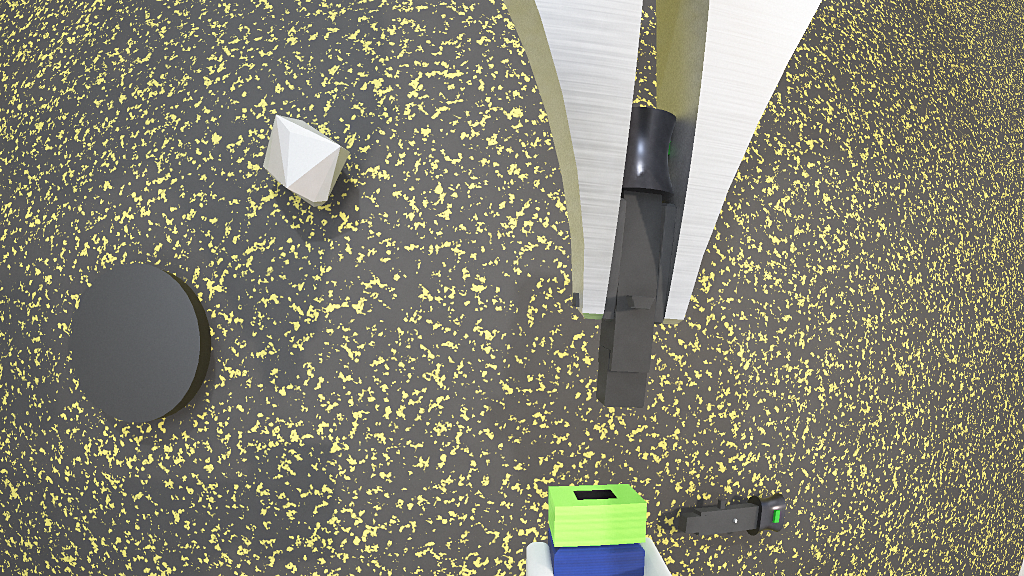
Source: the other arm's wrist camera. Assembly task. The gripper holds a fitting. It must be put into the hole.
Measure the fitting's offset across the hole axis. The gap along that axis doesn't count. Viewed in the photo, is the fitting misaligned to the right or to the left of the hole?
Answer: Right
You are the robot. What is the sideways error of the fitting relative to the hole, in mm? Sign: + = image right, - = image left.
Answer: +4.0 mm
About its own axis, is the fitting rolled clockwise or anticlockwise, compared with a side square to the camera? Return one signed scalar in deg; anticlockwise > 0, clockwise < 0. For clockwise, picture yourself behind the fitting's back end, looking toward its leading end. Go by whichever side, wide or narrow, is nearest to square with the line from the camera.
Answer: 16
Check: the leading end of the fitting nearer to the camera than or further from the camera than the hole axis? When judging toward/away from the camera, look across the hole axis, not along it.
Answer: Nearer
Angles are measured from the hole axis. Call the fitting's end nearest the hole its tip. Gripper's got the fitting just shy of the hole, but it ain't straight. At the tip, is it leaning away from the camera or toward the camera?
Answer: Away
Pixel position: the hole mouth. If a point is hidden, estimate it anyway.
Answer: (594, 494)
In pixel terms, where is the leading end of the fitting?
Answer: (618, 403)
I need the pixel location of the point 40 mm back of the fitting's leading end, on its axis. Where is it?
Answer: (636, 159)
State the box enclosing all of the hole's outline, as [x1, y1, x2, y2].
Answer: [572, 489, 617, 499]
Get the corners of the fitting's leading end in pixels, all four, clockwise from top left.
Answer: (595, 398), (632, 399), (643, 408), (604, 406)
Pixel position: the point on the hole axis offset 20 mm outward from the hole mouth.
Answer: (595, 381)
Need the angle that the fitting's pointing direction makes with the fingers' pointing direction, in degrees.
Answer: 9°
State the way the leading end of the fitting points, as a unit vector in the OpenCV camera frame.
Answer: [-0.08, 1.00, 0.01]
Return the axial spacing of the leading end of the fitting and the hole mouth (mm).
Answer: 16.6 mm
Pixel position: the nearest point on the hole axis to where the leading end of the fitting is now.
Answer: (595, 401)
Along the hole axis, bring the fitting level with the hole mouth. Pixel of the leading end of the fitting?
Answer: (617, 501)
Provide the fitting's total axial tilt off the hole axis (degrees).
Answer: 10°
